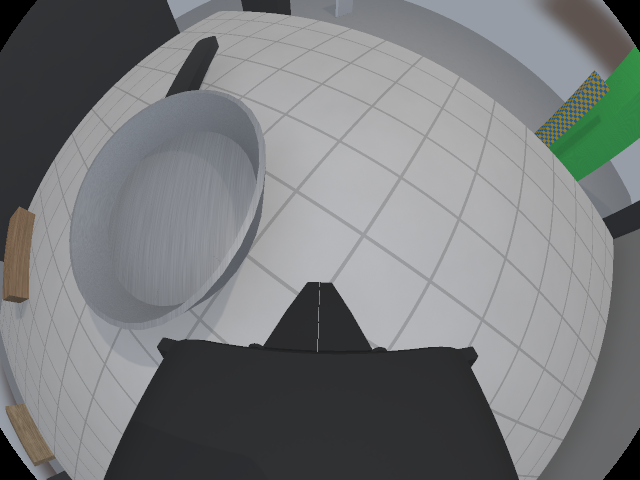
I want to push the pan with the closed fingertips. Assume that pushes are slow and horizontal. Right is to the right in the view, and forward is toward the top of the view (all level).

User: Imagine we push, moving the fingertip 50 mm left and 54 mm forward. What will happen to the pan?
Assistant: It slides, and turns counterclockwise by about 5° (seen from above).

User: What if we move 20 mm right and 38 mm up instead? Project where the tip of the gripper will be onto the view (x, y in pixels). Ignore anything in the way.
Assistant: [377, 280]

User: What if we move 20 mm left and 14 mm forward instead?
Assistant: [280, 259]
